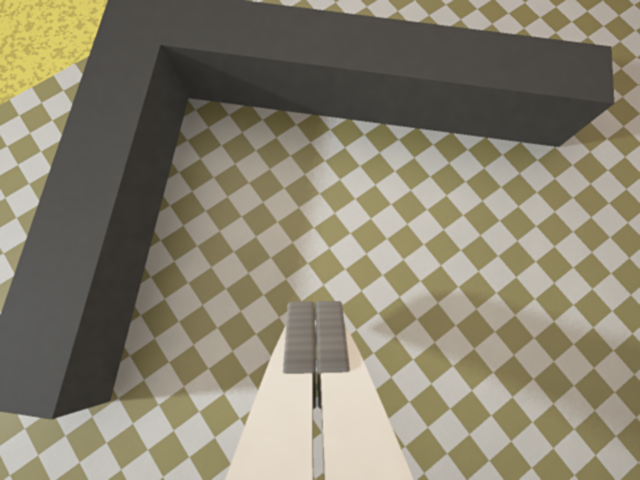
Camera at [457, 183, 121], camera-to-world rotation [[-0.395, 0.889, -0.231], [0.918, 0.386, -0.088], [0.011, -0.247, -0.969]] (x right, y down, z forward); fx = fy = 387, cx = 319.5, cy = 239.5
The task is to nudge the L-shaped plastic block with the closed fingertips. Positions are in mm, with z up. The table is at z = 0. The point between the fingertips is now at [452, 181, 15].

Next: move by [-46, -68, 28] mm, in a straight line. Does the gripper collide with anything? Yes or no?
No

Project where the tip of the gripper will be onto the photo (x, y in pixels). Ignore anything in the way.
[131, 19]

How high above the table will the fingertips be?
43 mm
